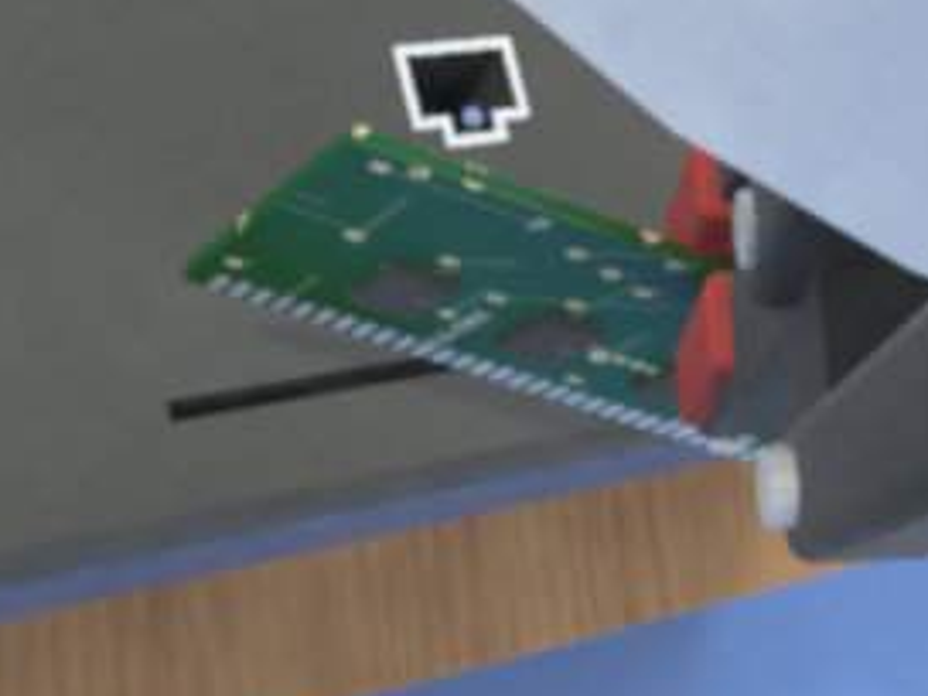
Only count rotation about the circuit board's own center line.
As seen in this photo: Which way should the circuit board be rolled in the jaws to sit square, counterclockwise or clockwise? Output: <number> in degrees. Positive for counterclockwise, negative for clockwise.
13
